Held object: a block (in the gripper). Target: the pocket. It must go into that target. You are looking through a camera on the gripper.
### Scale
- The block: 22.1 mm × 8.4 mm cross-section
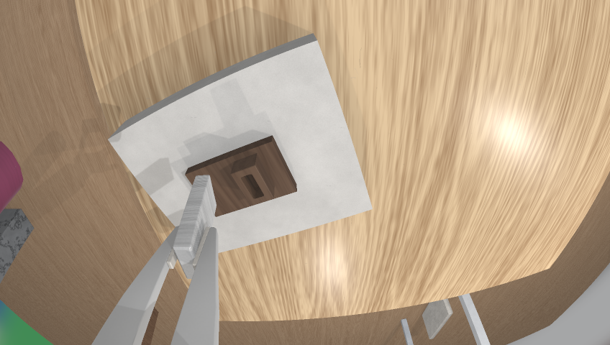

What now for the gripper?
Tilt the block's rear end 2.4° left and 3.1° farther from the camera, pivoting on its tip. Turn it 20.2° counterclockwise, as seen from its rear end. Shift the block 29.5 mm right and 30.4 mm farther from the camera. Then push it straight in.
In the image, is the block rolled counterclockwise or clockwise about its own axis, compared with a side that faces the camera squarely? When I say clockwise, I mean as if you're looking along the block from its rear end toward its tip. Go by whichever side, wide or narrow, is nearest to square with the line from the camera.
Counterclockwise
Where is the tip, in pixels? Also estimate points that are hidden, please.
[206, 190]
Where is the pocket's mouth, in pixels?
[252, 186]
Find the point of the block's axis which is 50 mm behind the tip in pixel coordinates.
[190, 256]
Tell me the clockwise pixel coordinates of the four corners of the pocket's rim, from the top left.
[240, 177], [251, 173], [264, 195], [253, 199]
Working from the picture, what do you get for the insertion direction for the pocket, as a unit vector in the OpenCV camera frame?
[-0.06, -0.58, 0.81]
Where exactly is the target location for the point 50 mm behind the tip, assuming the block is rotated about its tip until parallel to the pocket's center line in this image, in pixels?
[185, 259]
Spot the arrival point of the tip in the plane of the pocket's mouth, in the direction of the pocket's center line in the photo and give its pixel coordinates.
[222, 145]
